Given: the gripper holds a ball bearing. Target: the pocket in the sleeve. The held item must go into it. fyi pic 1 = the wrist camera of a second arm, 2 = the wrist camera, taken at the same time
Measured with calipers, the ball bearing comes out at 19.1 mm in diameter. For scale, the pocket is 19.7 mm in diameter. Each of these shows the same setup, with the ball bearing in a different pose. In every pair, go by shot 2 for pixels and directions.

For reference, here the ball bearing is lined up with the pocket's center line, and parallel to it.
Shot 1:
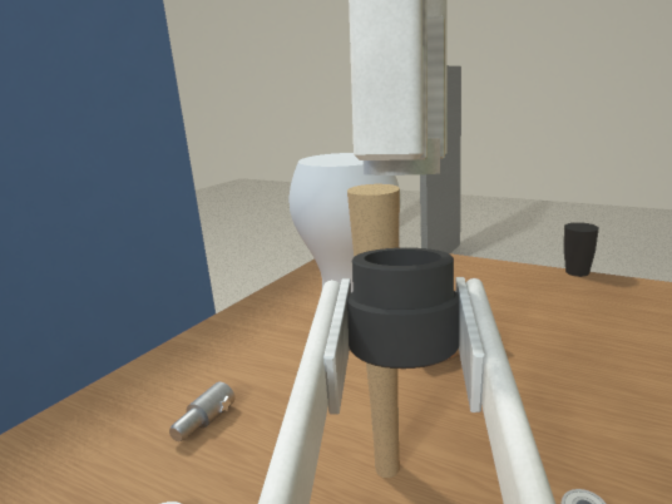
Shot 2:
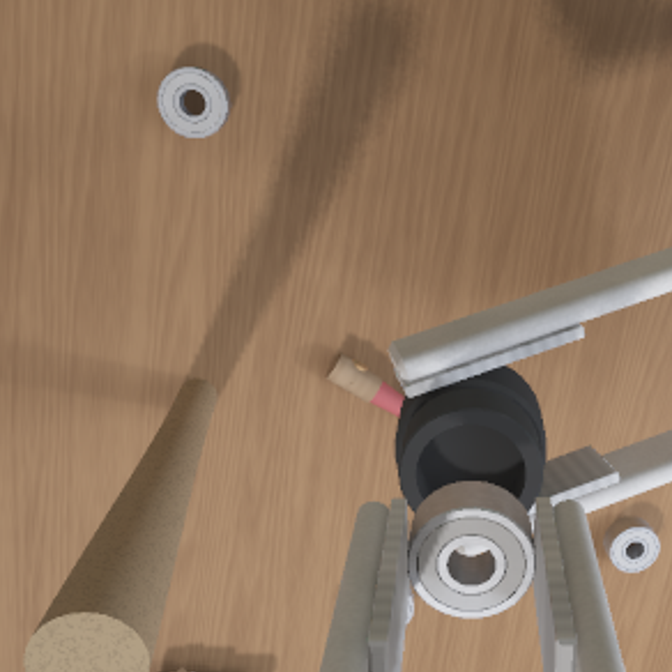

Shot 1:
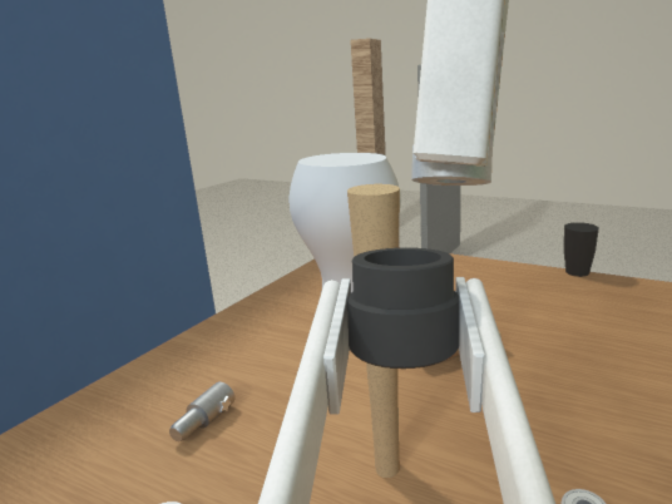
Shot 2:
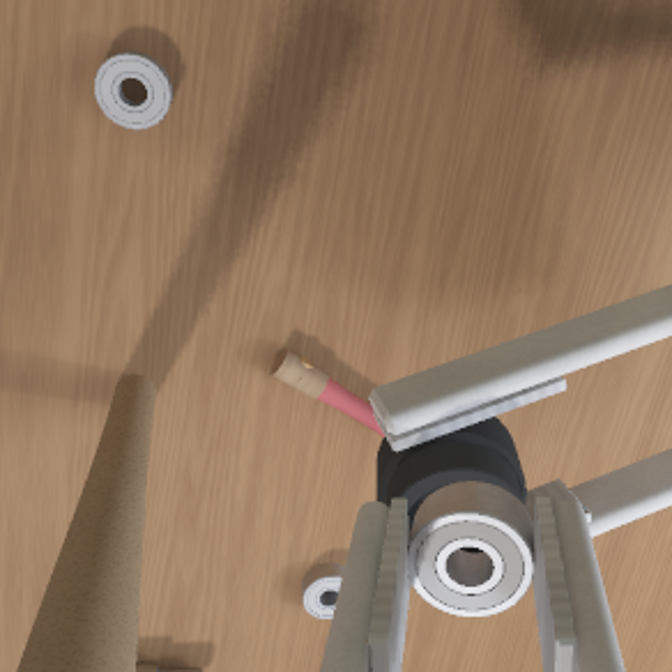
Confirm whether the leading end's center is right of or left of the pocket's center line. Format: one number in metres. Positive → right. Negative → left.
0.0026
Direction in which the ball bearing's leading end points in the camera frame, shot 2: [0.06, -0.44, 0.90]

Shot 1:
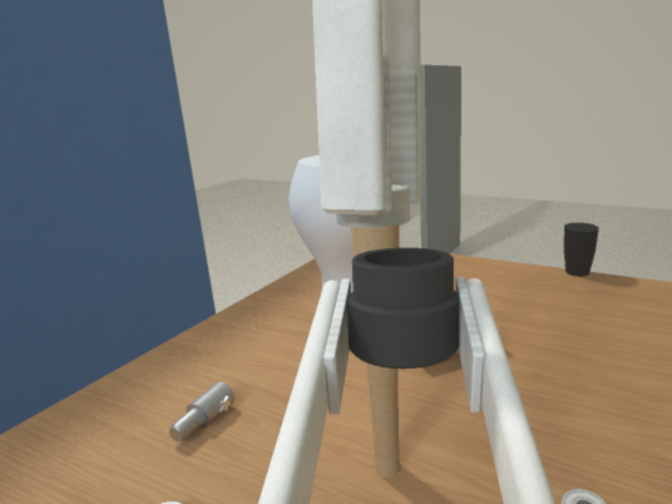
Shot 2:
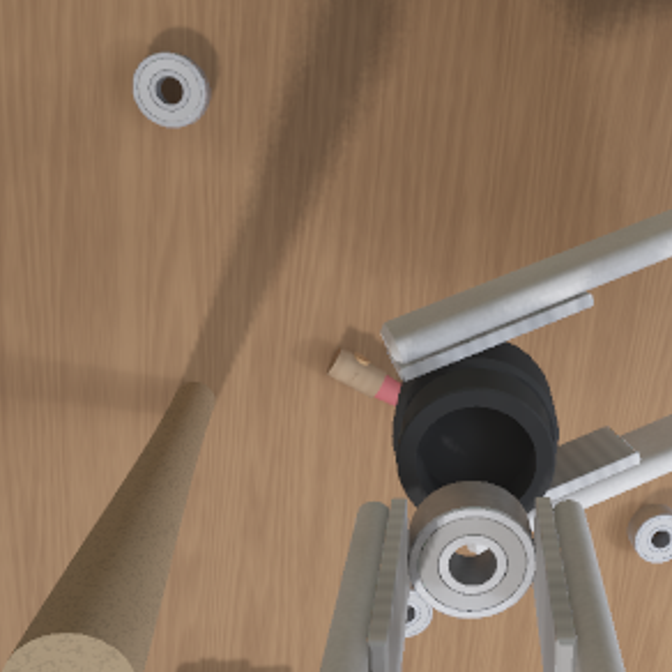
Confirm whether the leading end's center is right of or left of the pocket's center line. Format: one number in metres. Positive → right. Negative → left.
-0.0011
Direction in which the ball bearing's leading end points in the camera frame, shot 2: [-0.06, -0.37, 0.93]
